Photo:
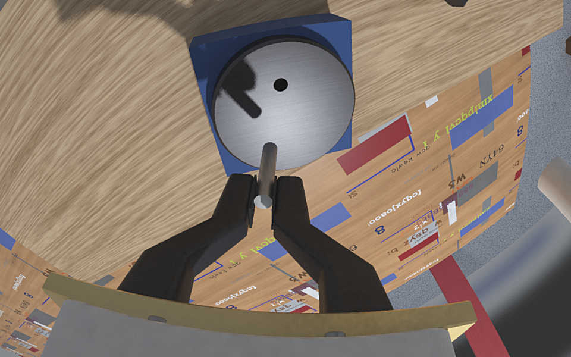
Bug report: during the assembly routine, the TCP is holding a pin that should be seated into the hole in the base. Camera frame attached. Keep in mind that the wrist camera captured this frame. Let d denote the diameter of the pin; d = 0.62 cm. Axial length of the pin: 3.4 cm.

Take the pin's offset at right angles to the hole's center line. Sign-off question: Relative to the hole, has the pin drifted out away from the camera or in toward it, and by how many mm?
Out away from the camera, 17.9 mm

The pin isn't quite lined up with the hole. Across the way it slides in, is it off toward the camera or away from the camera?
away

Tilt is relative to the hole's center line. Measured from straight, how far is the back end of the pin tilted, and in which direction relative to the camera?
8°, toward the camera

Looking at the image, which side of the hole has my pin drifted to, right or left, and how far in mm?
Left, 14.8 mm

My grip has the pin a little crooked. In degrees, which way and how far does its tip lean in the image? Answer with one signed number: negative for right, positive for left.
-12°

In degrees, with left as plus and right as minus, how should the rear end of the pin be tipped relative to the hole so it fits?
-12°

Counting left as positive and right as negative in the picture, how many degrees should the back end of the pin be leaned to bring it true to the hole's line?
-12°
